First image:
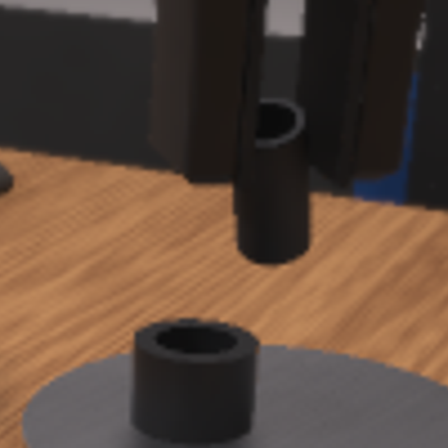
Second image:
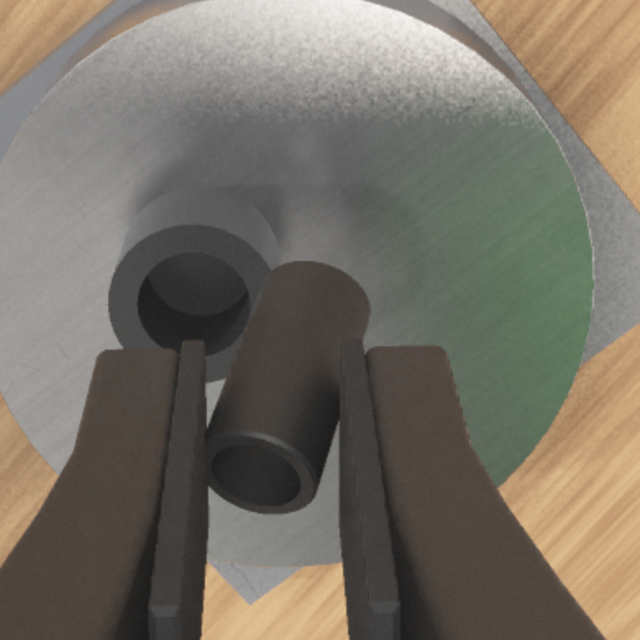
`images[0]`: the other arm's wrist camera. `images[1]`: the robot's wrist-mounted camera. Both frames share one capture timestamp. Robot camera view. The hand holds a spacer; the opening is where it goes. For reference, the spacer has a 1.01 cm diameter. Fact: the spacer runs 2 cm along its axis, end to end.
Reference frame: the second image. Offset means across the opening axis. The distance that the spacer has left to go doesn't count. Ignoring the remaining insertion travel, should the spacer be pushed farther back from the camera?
Yes.
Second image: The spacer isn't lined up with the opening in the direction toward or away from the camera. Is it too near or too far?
Too near
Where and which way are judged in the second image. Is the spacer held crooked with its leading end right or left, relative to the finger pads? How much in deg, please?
15° right
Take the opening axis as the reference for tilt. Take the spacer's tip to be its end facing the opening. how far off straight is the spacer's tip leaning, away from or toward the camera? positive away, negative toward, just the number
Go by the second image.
-24°
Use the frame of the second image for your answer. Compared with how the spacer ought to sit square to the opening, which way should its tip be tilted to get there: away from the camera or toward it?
Away from the camera
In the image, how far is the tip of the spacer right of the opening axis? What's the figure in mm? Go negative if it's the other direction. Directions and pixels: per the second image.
11.4
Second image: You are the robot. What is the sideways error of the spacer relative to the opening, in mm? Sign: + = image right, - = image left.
+11.4 mm
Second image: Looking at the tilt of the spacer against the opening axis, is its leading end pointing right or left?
right
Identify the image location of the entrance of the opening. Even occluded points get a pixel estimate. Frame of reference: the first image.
(196, 339)
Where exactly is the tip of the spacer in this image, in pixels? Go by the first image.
(273, 240)
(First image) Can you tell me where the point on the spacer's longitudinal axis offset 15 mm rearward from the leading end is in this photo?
(268, 153)
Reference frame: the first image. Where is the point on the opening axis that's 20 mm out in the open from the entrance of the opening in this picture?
(205, 194)
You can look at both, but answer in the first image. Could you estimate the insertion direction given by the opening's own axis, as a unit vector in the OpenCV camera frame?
[-0.01, 0.91, 0.42]
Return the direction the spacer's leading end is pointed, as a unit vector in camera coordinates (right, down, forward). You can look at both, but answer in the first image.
[0.16, 0.64, 0.76]
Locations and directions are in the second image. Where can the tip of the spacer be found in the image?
(315, 302)
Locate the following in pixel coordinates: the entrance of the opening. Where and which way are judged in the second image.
(193, 305)
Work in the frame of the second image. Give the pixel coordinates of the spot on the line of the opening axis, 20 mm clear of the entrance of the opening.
(179, 393)
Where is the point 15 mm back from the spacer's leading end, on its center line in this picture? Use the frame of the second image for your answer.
(272, 427)
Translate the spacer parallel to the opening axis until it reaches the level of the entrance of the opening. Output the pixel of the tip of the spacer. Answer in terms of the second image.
(314, 257)
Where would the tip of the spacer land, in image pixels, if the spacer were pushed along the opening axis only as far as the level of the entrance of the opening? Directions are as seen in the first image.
(267, 322)
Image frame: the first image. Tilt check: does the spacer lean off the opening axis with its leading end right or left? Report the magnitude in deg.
6° right
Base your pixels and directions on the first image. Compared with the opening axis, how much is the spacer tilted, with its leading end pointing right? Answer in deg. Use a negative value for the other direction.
6
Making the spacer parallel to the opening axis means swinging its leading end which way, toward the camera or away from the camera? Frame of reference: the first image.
toward
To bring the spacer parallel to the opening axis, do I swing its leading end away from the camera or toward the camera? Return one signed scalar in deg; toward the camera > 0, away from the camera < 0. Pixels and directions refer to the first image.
26
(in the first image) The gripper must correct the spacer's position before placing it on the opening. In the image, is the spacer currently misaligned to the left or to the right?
To the right
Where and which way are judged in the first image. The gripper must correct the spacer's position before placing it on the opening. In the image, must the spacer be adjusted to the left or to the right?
To the left
